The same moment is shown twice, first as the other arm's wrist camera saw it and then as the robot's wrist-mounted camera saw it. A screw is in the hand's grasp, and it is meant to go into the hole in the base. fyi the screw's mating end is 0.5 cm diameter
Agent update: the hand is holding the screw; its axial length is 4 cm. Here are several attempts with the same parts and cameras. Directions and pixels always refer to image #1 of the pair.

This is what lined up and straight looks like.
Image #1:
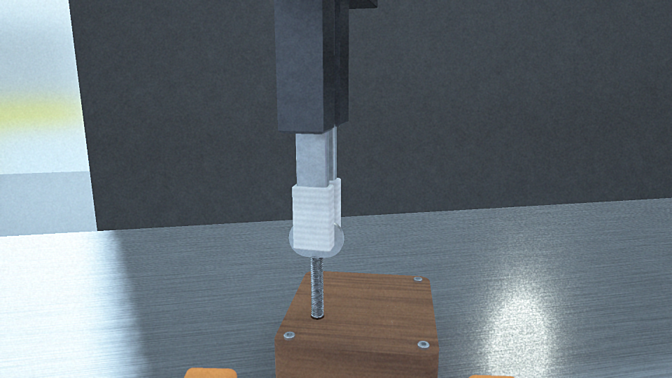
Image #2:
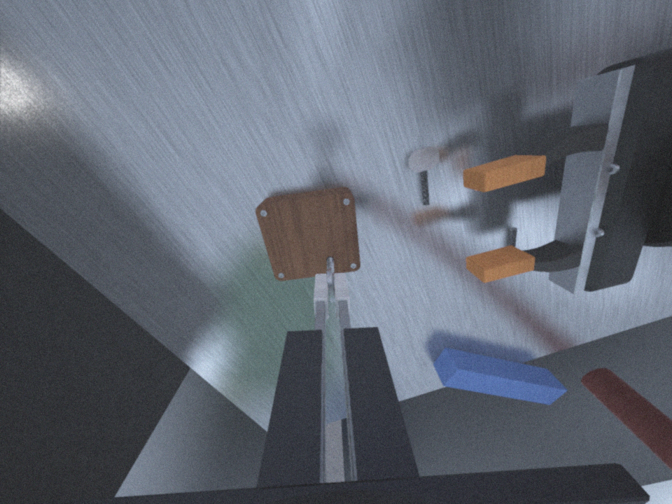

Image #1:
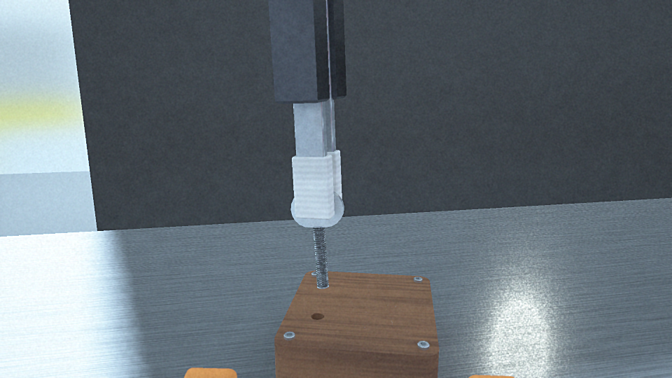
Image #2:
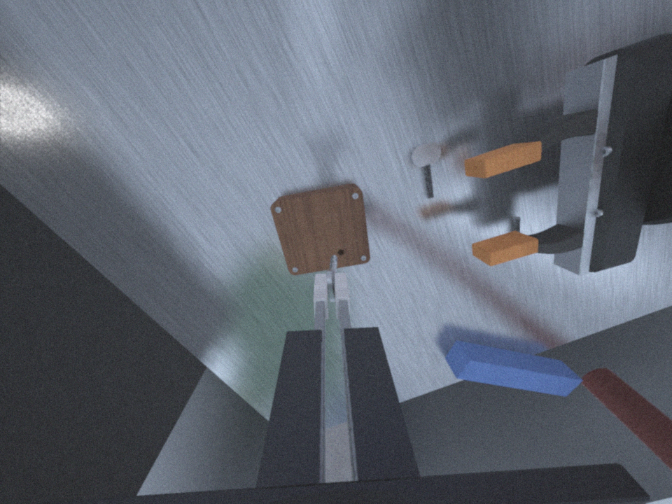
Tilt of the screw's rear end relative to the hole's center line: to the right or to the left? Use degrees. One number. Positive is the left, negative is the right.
3.3

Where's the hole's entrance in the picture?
(317, 316)

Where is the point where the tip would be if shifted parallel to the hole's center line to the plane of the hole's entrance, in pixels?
(323, 309)
